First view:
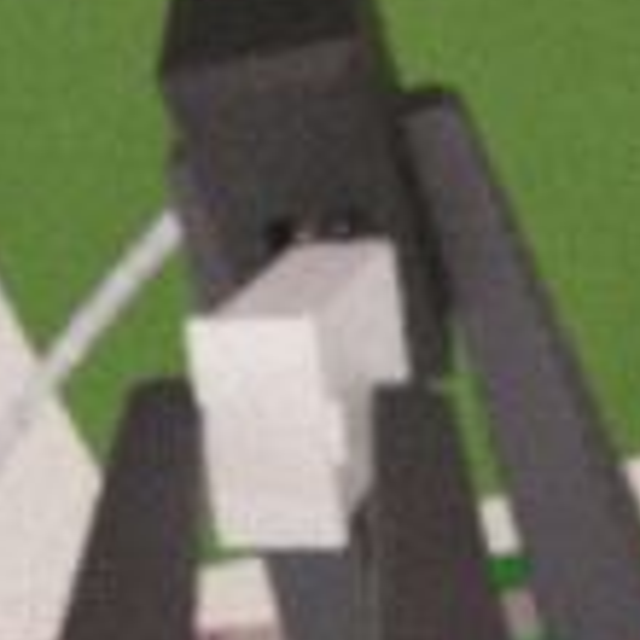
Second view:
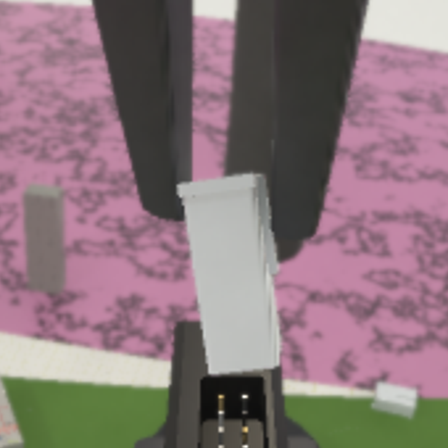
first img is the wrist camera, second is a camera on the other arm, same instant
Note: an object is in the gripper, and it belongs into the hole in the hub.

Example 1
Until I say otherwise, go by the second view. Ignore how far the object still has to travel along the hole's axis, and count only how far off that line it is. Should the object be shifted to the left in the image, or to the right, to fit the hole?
It should be shifted to the left.

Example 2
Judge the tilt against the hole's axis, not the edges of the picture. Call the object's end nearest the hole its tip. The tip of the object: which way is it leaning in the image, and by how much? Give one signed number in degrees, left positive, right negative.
-9°

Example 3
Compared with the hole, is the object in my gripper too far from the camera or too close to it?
It's too far from the camera.

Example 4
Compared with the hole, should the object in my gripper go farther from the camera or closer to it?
It should go closer to the camera.

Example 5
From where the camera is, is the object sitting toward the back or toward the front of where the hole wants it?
back

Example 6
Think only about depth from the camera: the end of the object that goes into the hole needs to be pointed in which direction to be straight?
Away from the camera

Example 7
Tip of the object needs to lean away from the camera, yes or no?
Yes

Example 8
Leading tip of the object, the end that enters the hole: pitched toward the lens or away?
Toward the lens
